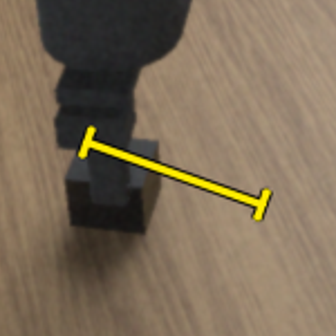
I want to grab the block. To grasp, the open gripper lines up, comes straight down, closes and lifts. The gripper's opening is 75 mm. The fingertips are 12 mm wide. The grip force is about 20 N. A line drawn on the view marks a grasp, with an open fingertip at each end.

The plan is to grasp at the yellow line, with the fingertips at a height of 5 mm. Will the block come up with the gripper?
No
